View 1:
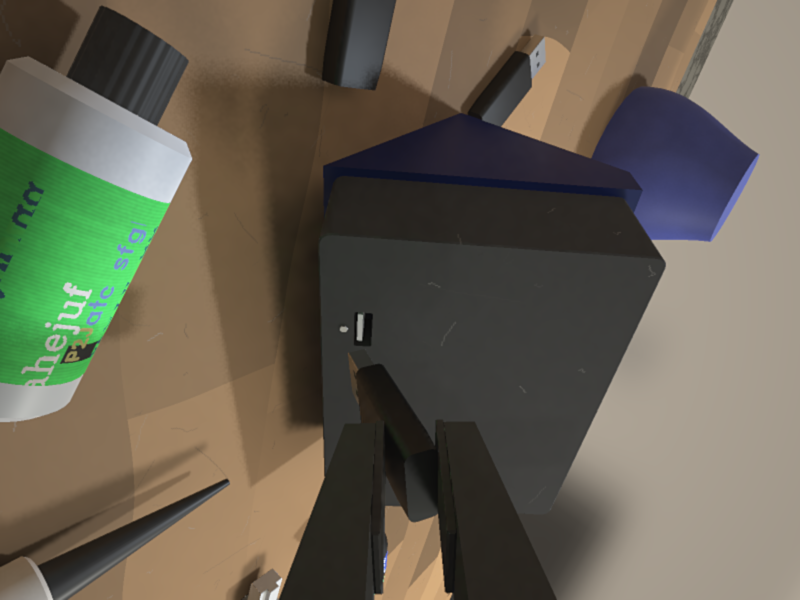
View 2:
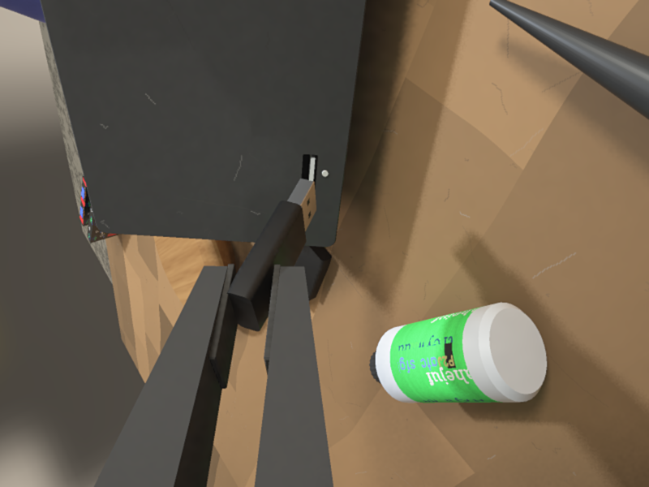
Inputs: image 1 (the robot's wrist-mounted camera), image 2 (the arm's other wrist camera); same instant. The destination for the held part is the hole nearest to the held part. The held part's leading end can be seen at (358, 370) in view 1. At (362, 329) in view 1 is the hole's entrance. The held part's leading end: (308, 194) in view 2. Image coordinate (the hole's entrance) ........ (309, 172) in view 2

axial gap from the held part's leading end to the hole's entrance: 15.6 mm

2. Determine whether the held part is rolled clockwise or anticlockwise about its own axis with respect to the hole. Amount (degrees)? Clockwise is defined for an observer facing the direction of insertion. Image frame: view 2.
5° anticlockwise

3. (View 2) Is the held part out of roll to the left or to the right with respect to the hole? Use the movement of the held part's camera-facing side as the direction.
left

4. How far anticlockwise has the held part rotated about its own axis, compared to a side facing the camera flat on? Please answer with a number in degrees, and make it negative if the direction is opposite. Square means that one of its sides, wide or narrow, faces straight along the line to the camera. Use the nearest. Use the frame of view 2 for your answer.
+24
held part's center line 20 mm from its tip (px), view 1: (382, 414)
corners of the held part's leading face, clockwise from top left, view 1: (347, 352), (364, 348), (368, 388), (352, 392)
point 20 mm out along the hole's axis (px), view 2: (308, 201)
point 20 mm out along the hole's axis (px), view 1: (357, 384)
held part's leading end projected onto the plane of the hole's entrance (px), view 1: (362, 329)
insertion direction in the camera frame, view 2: [-0.02, -0.57, 0.82]

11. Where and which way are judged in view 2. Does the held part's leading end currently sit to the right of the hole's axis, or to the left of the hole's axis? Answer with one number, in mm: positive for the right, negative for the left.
0.0
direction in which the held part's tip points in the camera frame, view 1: [-0.34, -0.36, 0.87]

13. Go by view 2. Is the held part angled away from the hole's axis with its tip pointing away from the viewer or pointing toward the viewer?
toward

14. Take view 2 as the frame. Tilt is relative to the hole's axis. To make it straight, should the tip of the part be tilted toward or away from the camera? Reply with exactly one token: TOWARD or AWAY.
AWAY

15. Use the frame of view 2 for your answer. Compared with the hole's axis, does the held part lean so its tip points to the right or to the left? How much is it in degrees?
20° right

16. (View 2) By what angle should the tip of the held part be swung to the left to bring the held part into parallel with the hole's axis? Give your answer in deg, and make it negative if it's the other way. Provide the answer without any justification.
+20
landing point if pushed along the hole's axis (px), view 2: (309, 172)
